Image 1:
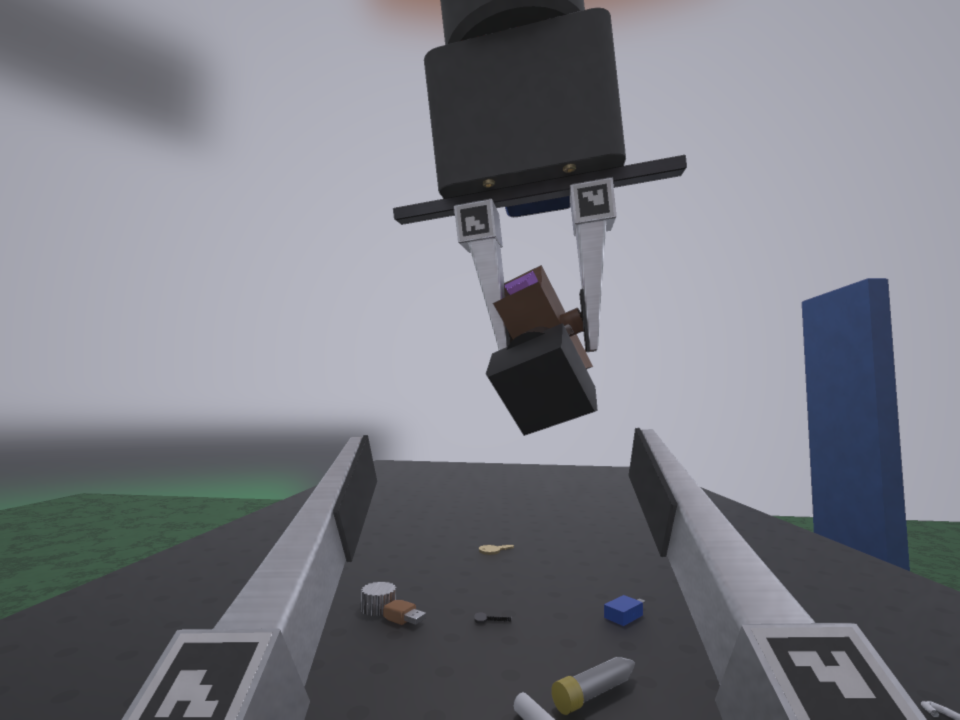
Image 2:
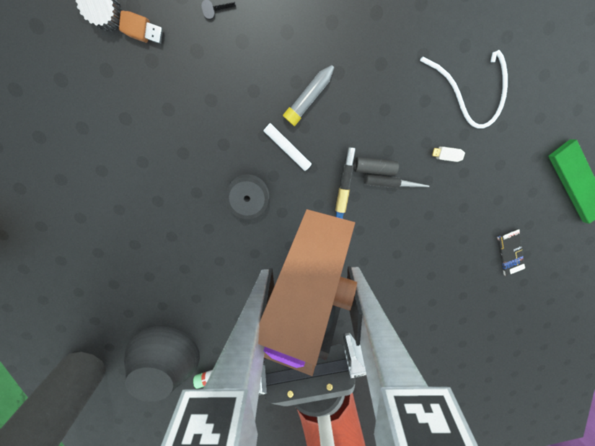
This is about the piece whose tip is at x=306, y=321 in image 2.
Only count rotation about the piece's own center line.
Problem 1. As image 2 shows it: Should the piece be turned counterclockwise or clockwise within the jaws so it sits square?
counterclockwise
